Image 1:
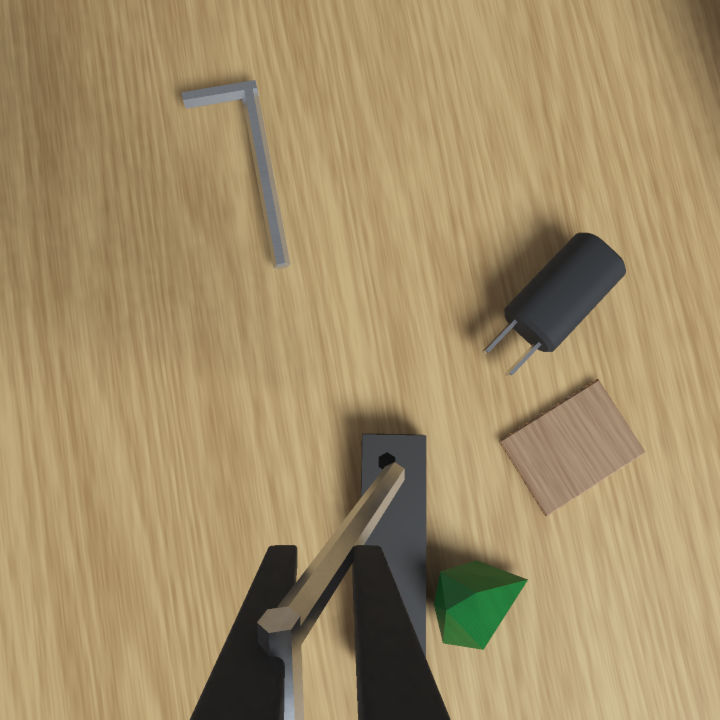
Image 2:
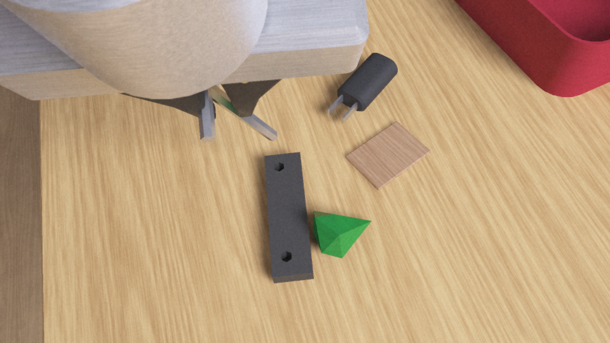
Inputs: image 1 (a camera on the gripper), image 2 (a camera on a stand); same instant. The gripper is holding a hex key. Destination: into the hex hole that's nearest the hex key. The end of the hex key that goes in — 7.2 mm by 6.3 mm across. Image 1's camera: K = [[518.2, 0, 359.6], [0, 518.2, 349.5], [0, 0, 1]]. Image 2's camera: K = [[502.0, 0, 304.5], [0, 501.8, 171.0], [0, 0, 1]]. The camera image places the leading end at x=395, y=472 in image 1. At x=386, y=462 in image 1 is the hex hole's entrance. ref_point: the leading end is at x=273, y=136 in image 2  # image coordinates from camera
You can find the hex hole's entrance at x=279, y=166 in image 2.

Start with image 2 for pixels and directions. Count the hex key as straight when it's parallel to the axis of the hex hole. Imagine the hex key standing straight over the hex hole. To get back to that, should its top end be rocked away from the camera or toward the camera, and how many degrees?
Away from the camera, 13 degrees.
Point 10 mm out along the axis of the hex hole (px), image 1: x=388, y=464
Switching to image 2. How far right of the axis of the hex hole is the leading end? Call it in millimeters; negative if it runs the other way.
-0.1
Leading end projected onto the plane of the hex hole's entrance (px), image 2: x=278, y=166
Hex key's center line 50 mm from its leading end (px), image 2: x=233, y=107
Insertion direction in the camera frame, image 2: [0.06, 0.53, 0.84]
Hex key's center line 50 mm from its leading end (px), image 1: x=339, y=552
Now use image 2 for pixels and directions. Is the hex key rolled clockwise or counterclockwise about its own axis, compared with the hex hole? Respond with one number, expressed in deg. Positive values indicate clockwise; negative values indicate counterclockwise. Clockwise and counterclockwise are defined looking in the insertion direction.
0
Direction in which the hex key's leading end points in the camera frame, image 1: [0.31, -0.13, 0.94]
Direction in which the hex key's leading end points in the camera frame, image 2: [0.36, 0.24, 0.90]
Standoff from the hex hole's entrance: 35.1 mm
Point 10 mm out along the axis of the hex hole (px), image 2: x=277, y=158
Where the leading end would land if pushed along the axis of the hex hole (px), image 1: x=386, y=462
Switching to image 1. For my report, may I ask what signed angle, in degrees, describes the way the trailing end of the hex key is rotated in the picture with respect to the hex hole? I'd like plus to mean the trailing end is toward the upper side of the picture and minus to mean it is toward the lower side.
-14°
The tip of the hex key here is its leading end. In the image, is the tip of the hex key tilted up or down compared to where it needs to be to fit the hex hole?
up
